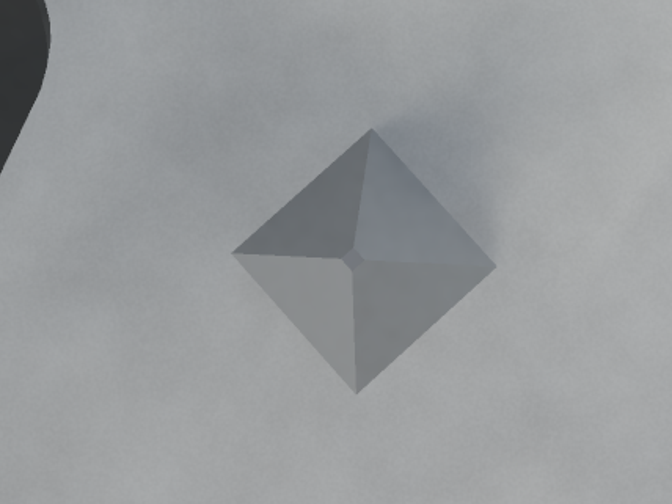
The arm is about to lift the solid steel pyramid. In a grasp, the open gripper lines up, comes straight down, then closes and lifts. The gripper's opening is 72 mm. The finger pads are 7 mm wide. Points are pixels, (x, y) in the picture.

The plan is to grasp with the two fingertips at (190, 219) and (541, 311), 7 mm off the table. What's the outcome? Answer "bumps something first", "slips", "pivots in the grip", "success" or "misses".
slips
